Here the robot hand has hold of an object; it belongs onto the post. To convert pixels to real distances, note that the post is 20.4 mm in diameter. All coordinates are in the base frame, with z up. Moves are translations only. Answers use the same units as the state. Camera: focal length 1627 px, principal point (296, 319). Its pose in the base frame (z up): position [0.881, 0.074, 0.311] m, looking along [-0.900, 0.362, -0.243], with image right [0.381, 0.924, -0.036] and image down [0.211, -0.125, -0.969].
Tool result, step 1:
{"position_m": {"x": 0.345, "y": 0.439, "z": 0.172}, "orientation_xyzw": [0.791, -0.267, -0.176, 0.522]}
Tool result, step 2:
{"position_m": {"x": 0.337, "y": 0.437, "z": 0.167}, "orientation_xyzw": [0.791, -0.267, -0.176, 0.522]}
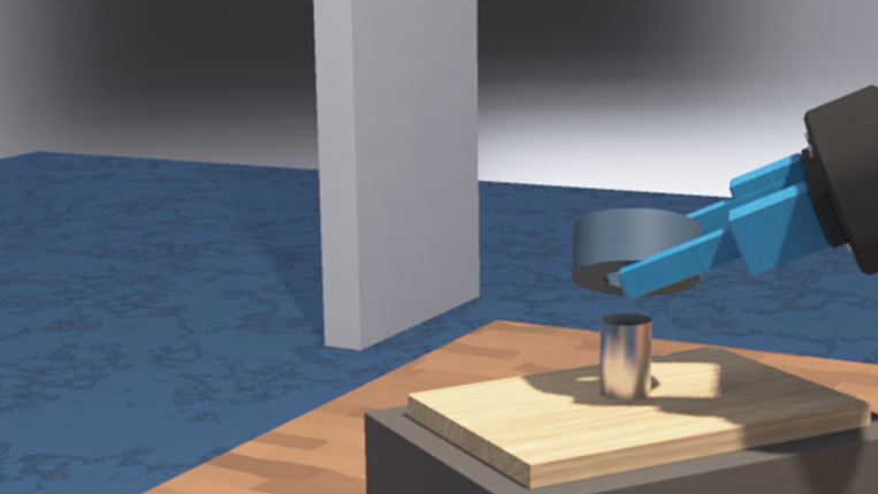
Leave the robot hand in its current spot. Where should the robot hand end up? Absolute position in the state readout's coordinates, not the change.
{"x": 0.337, "y": 0.437, "z": 0.167}

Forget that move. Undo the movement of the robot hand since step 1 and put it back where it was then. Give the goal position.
{"x": 0.345, "y": 0.439, "z": 0.172}
